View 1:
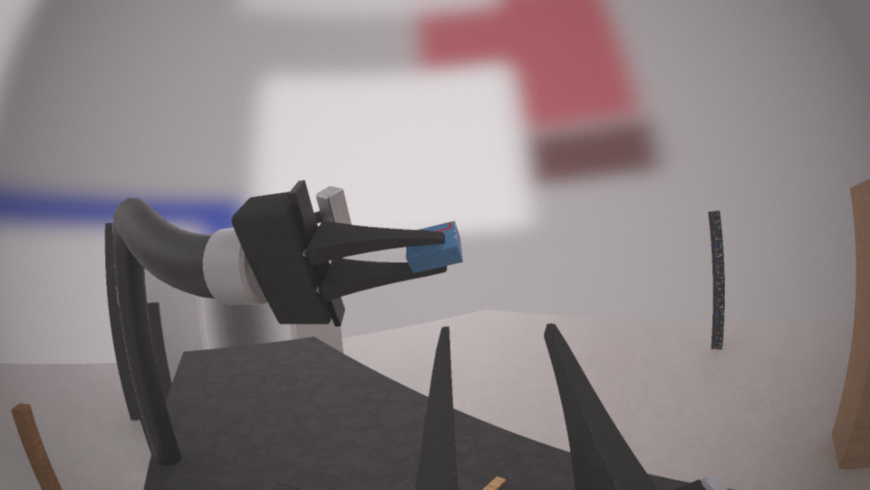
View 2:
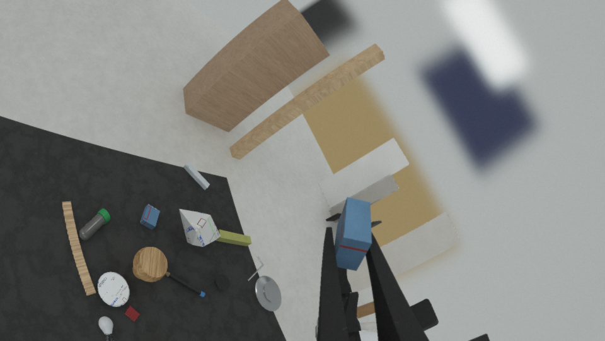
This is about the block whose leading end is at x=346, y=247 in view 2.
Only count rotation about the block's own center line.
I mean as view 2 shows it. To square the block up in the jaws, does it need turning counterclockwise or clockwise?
Counterclockwise
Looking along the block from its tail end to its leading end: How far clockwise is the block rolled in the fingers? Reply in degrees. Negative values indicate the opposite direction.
+12
